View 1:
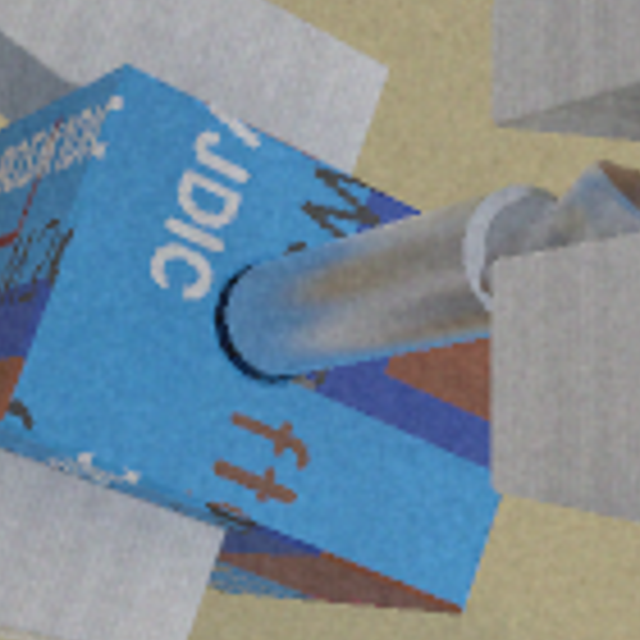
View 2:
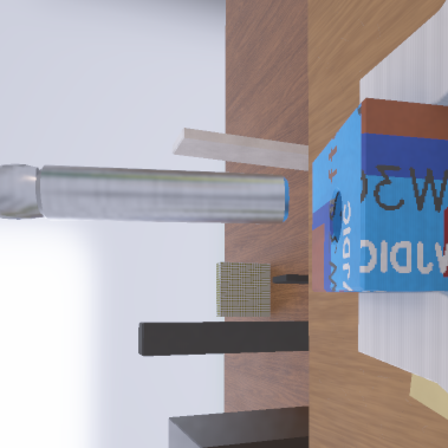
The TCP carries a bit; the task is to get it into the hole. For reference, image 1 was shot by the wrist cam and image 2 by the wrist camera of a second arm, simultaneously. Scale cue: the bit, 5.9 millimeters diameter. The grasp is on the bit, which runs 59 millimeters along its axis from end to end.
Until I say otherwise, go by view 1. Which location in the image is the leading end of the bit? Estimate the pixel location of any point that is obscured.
(275, 319)

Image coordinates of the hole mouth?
(273, 321)

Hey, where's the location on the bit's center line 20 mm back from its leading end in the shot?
(457, 273)

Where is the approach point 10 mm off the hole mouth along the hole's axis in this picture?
(351, 307)

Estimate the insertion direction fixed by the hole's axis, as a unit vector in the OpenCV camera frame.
[-0.47, -0.01, 0.88]

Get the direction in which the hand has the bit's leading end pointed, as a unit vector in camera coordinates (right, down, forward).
[-0.47, 0.01, 0.88]

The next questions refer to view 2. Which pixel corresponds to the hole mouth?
(335, 216)

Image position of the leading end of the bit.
(286, 199)

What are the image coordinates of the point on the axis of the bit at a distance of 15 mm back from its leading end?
(155, 195)

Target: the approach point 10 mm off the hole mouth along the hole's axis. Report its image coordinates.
(256, 213)

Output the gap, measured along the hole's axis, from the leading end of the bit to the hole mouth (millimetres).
6.7

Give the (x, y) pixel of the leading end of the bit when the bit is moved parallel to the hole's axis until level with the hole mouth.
(340, 202)

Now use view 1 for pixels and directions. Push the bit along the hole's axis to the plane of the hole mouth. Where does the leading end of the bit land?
(226, 328)

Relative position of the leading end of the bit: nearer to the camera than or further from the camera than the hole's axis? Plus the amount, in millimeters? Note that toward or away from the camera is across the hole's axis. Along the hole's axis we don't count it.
2.8 mm nearer

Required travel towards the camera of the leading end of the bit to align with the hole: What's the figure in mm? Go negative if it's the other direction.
-2.8

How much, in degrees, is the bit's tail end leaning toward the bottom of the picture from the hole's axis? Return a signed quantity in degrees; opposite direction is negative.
-1

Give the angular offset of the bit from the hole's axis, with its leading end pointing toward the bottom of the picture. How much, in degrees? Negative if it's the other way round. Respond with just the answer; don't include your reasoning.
1

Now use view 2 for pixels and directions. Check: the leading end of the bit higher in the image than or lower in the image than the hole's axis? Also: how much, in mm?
1.8 mm higher

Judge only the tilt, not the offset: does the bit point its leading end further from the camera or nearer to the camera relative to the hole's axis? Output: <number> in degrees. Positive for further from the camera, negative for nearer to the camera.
1
